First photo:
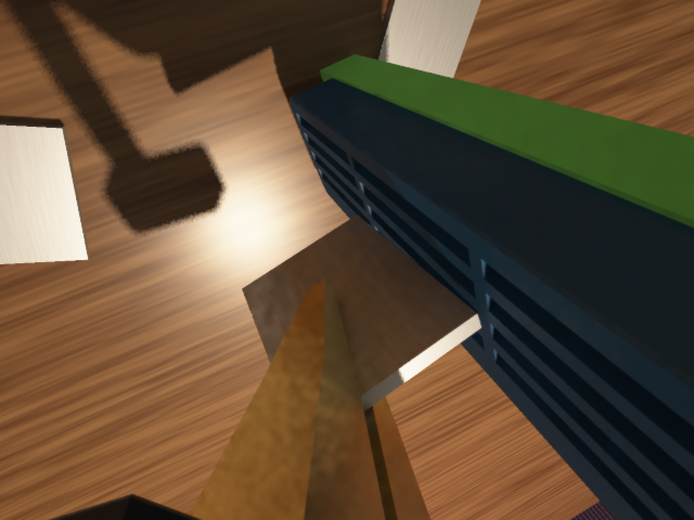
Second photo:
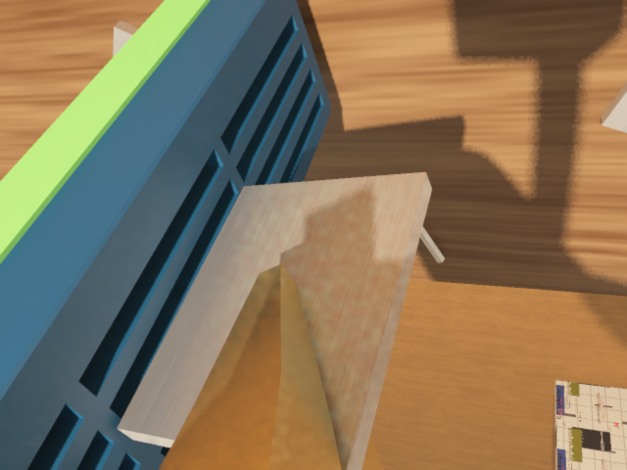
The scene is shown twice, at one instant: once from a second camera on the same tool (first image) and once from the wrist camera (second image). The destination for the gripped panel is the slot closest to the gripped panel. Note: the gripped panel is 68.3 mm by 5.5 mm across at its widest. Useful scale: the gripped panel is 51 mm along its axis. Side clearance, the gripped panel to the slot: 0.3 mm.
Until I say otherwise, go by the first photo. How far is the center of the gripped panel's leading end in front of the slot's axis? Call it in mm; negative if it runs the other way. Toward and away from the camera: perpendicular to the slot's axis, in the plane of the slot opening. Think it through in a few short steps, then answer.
The first photo: leading end at [406, 259], slot at [412, 253]
The second photo: leading end at [195, 296], slot at [185, 282]
Let g be the gap along the axis, d the offset away from the first photo's camera, and s the offset downward in the first photo
s ≈ 0.6 mm
In the first photo it looks 2.4 mm out along the axis: 0.96 g + 0.26 d = 2.4
In the second photo it looks 3.2 mm across the axis (down is positive): -1.0 d + 0.06 s = 3.2
Solving: g = 3.4 mm, d = -3.2 mm
Final answer: 3.2
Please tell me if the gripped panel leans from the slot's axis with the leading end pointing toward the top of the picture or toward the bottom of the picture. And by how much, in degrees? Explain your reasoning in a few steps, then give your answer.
Leading end at [406, 259]
50 mm back along its center line: [271, 350]
If it were straight, that would be at [262, 336]
The difference has a component of 16.1 px toward the bottom of the picture
At about 3.35 px/mm, that's 16.1 / 3.35 = 4.8 mm
Its back end leans asin(4.8 / 50) = 6° that way, so its leading end points toward the top of the picture
Final answer: up, 6 degrees
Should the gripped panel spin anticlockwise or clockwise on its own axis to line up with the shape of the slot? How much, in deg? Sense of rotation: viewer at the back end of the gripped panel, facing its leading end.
clockwise, 2 degrees
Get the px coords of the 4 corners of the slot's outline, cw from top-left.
[366, 204], [478, 311], [480, 326], [371, 216]
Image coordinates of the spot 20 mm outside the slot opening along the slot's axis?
[358, 282]
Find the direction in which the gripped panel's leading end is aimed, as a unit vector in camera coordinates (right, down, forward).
[0.83, -0.55, 0.12]
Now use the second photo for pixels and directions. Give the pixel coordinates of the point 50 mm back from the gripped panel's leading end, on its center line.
[393, 303]
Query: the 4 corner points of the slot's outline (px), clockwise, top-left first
[230, 177], [238, 193], [125, 422], [108, 408]
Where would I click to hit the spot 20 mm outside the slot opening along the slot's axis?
[257, 283]
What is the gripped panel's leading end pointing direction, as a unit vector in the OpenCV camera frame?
[-0.87, 0.02, 0.48]
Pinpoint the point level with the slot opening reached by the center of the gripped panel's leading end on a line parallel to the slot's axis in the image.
[183, 295]
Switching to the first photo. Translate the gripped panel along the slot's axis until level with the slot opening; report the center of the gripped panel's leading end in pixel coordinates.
[416, 254]
